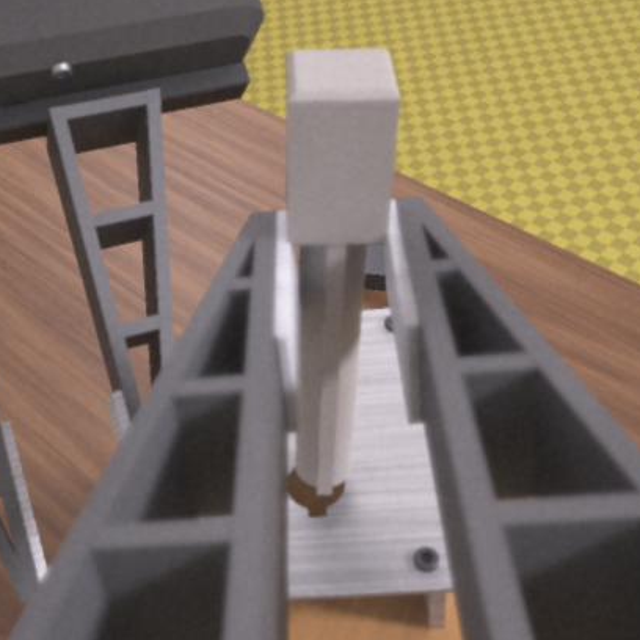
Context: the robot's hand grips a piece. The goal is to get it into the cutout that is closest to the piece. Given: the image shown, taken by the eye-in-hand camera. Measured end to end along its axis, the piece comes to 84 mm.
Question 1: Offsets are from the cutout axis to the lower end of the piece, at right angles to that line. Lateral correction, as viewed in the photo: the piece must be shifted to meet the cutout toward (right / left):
Left
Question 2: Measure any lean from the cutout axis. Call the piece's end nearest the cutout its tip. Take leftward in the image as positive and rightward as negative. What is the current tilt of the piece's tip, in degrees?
7°
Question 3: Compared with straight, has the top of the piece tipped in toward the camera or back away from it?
It has tipped 9 degrees back away from the camera.
